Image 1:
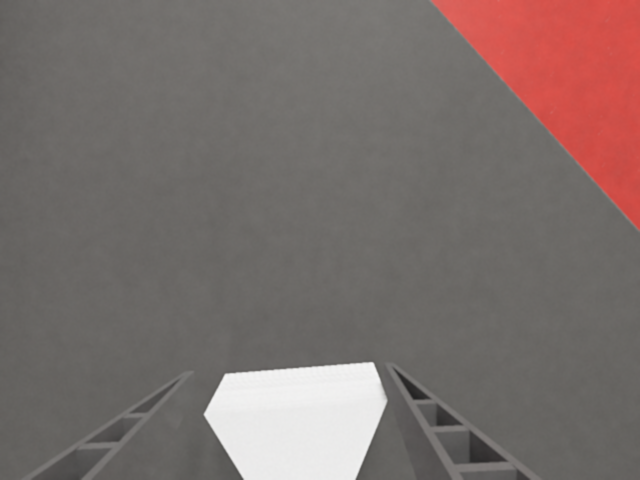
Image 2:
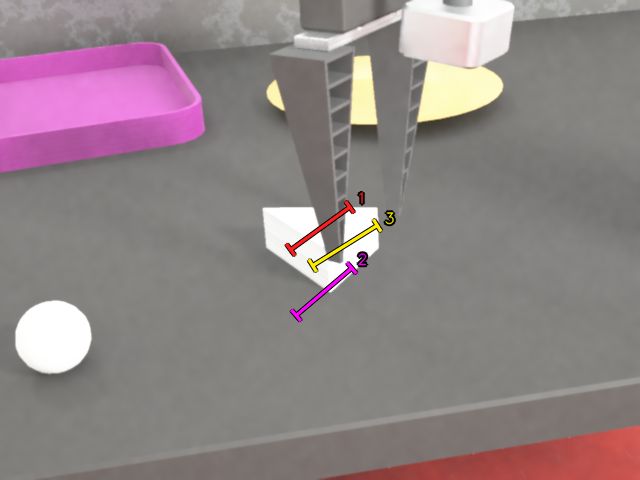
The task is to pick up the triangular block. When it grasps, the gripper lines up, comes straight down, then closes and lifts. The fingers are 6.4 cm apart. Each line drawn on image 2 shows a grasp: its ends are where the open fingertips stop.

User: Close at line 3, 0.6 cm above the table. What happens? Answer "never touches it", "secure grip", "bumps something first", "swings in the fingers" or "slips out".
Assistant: bumps something first
